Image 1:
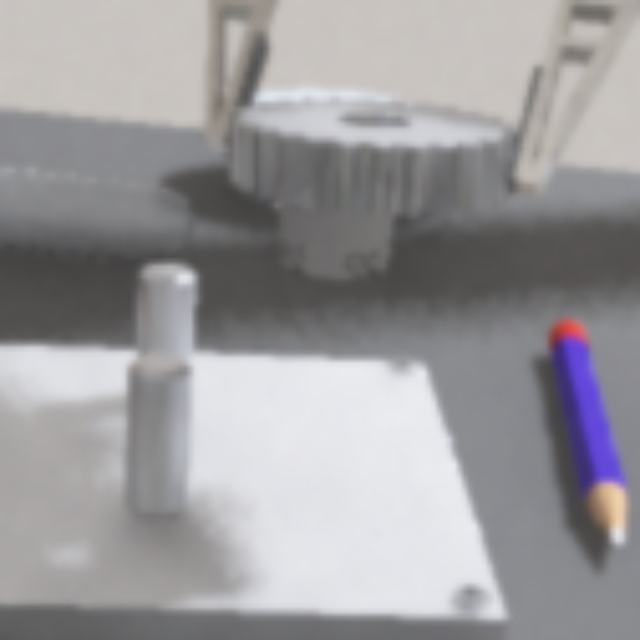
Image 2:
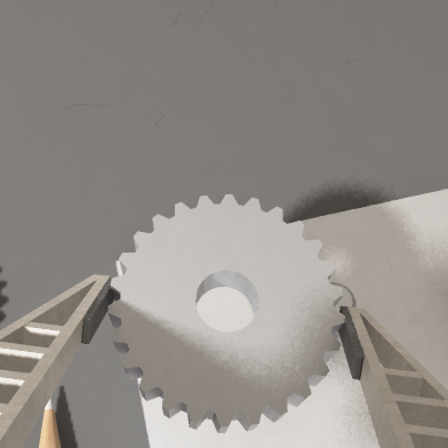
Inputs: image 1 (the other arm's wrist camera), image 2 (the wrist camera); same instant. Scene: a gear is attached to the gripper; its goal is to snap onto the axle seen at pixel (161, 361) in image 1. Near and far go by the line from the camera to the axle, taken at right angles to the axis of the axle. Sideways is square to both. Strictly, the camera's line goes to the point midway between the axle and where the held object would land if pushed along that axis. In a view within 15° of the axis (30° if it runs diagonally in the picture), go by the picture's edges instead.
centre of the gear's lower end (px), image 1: x=370, y=185
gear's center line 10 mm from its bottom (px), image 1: x=374, y=132
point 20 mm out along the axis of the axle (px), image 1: x=165, y=258
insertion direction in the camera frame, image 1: [-0.07, 0.93, 0.37]
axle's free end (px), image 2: x=336, y=300
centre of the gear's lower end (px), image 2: x=223, y=315
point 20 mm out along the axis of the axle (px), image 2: x=350, y=275
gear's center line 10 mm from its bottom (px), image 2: x=226, y=303
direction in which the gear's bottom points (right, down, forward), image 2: [-0.04, 0.47, 0.88]
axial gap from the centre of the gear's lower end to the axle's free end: 34.0 mm
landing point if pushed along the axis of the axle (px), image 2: x=219, y=352
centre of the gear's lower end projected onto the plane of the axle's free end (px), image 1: x=357, y=358

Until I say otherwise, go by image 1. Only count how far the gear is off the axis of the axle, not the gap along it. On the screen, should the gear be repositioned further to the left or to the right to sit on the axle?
It should be repositioned further to the left.

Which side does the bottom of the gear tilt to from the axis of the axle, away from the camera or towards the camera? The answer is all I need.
towards

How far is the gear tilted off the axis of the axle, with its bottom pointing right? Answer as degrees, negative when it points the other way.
1

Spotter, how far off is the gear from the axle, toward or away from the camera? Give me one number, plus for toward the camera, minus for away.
-8.5 mm

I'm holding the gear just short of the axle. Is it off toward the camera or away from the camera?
It's off away from the camera.

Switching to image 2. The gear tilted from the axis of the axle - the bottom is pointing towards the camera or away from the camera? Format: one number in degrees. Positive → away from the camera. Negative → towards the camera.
2

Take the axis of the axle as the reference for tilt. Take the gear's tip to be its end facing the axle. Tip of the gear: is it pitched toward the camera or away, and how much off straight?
Away, 2°
